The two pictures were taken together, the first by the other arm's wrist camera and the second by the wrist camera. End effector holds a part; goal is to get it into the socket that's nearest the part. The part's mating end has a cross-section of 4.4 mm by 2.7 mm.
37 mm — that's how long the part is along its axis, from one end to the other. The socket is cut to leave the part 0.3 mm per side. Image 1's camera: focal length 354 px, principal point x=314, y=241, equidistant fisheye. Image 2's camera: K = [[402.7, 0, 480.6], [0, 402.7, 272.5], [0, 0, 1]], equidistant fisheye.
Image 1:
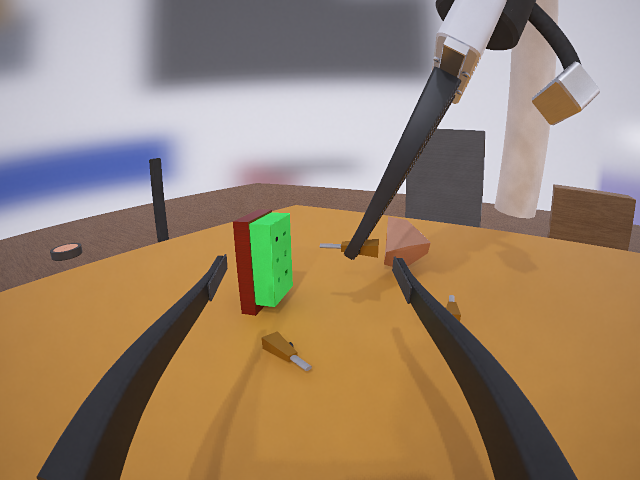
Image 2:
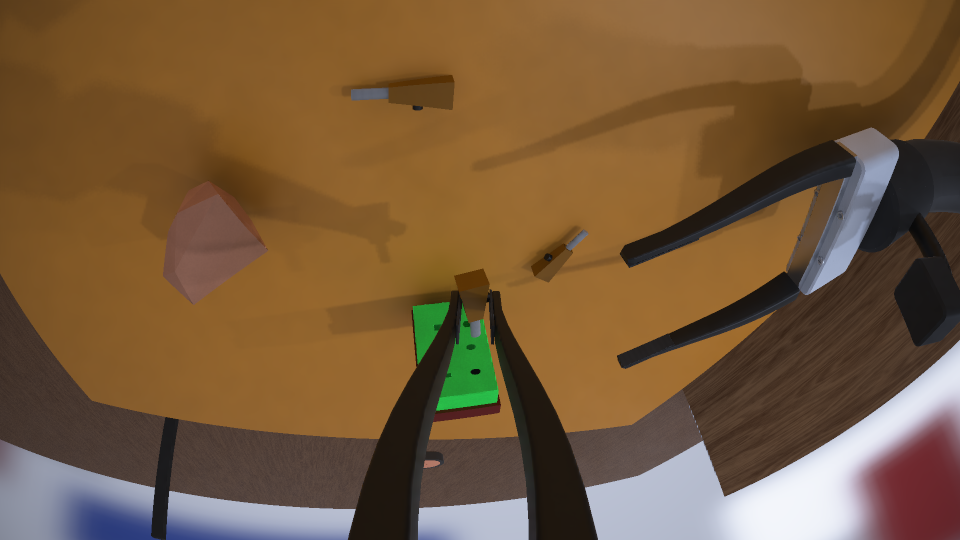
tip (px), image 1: x=320, y=245
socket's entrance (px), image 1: x=276, y=239
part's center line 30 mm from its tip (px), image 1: x=367, y=247
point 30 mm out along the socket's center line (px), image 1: x=321, y=241
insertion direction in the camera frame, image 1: [-0.96, -0.06, 0.26]
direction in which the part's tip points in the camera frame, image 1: [-0.98, -0.04, 0.21]
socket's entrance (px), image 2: x=475, y=371
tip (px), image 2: x=475, y=334
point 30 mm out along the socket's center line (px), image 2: x=476, y=339
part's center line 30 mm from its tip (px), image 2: x=472, y=291
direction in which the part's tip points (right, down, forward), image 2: [0.03, 0.66, 0.75]
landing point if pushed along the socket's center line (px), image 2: x=474, y=367
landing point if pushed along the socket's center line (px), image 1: x=276, y=242
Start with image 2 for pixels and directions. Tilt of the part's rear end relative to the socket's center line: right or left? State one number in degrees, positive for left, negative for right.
3
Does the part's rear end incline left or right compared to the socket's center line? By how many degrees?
left, 3°
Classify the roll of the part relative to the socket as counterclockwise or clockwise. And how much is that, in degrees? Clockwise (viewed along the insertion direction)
Can't tell exactly from this view: somewhere between 6° clockwise and 23° counterclockwise. A closer look or another angle would help.
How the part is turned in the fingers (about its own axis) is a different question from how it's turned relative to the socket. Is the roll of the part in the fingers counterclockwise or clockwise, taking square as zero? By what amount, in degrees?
Can't tell exactly from this view: probably between 4° clockwise and 26° counterclockwise. I'd look again from closer, or from another side.
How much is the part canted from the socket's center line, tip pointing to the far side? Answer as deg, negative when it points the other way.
1
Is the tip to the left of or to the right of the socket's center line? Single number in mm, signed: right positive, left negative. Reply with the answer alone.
-0.4
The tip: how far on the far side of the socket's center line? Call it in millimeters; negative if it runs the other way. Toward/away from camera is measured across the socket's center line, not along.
2.5
